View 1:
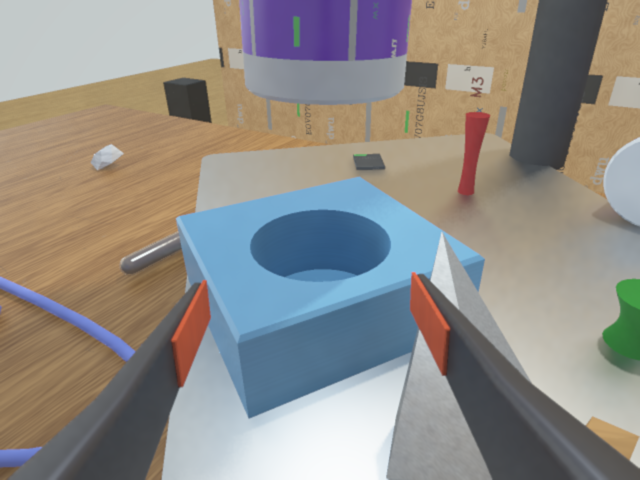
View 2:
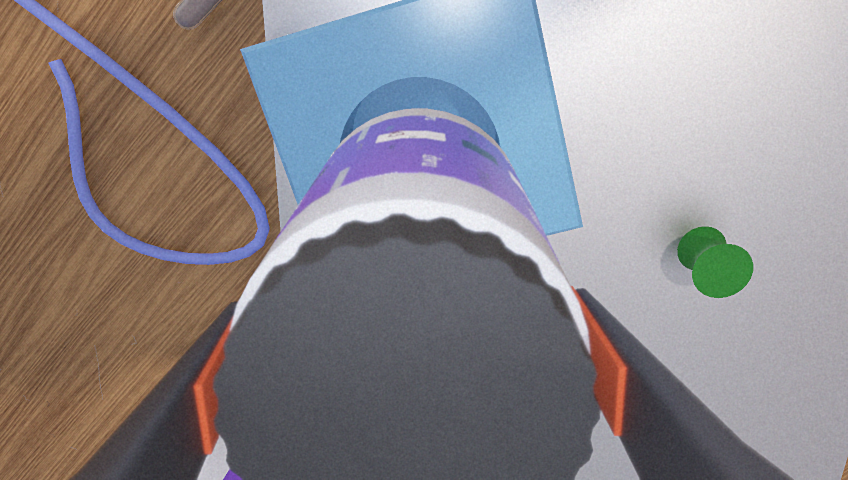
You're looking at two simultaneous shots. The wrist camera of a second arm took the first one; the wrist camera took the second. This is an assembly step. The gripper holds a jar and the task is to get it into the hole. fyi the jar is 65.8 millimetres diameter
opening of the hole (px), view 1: x=320, y=240
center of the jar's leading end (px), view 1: x=324, y=88
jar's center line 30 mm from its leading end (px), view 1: x=325, y=9
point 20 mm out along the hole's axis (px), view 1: x=319, y=204
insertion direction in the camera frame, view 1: [0.02, 0.86, 0.51]
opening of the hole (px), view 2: x=419, y=159
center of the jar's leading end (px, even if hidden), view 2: x=419, y=209
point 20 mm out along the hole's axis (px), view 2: x=417, y=172
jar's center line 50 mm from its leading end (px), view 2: x=415, y=269
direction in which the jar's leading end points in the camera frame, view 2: [0.01, -0.35, 0.94]
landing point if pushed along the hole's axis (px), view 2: x=428, y=154
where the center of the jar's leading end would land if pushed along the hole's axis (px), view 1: x=326, y=237
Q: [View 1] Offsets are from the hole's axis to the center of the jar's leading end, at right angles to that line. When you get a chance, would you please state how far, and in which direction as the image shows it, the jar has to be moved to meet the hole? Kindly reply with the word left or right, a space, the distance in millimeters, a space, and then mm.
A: left 3.1 mm
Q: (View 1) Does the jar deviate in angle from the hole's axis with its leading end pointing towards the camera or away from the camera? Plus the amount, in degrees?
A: towards, 2°
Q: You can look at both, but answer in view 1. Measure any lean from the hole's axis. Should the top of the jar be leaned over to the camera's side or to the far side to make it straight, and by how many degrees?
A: To the camera's side, 2 degrees.
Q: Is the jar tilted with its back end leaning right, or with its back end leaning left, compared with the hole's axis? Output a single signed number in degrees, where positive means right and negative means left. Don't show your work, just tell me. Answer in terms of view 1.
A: 2
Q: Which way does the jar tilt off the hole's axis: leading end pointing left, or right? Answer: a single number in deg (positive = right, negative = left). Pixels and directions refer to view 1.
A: -2
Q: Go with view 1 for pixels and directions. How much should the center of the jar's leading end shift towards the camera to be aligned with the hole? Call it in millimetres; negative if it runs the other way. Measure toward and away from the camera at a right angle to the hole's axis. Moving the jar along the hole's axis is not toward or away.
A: 2.9
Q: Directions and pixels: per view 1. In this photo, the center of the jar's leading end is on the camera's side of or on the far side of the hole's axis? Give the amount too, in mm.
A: far side, 2.9 mm
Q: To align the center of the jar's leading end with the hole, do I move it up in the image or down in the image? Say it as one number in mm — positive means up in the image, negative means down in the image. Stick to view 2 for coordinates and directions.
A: -2.2
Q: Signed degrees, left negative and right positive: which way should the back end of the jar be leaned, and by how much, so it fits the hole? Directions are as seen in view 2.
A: -2°
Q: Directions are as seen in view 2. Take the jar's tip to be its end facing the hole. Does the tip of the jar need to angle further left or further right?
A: Further right
